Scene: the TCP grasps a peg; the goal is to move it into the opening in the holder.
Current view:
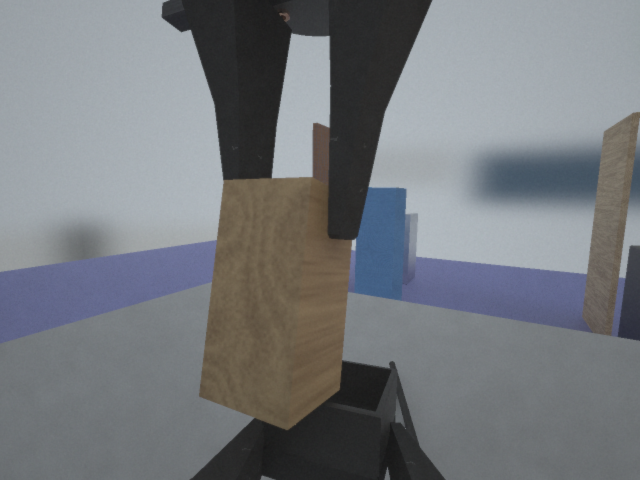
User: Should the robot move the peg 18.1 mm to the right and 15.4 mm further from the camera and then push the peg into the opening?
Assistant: Not yet. Swing the peg's tail end 2° to the left and 3° nearer to the camera, pivoting on its tip. Twist it 8° anticlockwise, as seen from its tail end. Then make that move, and slide it straight in.
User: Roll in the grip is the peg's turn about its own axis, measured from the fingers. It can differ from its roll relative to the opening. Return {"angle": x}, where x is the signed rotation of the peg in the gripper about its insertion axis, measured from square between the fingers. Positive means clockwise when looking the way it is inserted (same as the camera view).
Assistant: {"angle": 3}
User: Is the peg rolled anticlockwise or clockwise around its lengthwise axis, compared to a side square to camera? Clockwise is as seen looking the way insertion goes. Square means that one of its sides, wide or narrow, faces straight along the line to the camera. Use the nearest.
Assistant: clockwise
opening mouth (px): (337, 378)
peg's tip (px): (274, 392)
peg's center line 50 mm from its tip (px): (292, 207)
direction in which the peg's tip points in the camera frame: [-0.09, 0.99, -0.07]
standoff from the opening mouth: 2.3 mm
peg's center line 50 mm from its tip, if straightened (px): (283, 205)
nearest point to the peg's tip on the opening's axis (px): (337, 371)
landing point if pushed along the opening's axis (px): (273, 401)
